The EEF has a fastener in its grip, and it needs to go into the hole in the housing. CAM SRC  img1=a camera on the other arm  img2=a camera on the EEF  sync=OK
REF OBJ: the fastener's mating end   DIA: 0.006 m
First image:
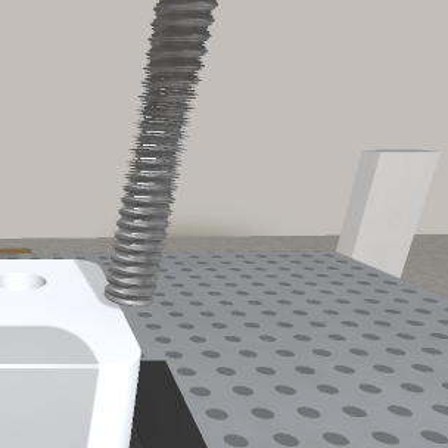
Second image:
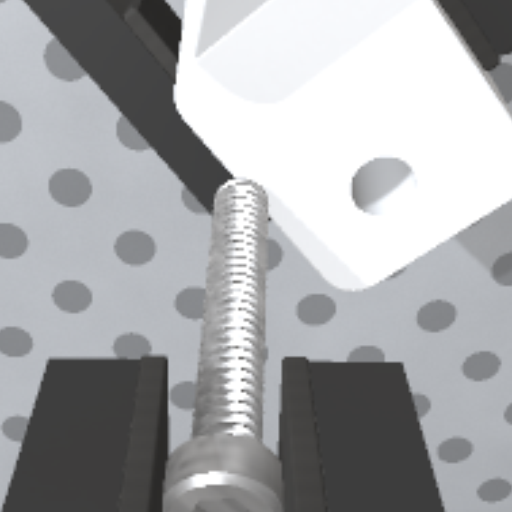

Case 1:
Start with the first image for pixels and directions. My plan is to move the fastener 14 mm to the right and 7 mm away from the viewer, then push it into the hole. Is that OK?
Not yet. That move goes the wrong way. Tilt the fastener's tail end 5.0° to the left and 3.7° toward the viewer, pivoting on its tip. Move the fastener 14 mm to the left and 7 mm away from the viewer. Then push it straight in.
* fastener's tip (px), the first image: [128, 299]
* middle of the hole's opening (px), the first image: [19, 281]
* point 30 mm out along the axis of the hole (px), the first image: [22, 14]
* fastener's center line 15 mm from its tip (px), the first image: [154, 164]
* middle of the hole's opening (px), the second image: [383, 186]
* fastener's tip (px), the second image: [241, 200]
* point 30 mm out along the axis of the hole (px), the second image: [428, 356]
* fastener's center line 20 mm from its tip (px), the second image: [233, 322]
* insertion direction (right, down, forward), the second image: [0.03, -0.60, 0.80]
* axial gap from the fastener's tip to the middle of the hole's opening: 1 mm
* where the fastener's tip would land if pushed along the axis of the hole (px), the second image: [241, 196]
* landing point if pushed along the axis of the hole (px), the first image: [127, 305]
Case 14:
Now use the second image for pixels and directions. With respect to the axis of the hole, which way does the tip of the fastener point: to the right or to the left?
right
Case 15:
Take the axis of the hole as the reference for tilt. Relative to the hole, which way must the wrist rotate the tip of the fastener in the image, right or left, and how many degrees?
Left, 3.3 degrees
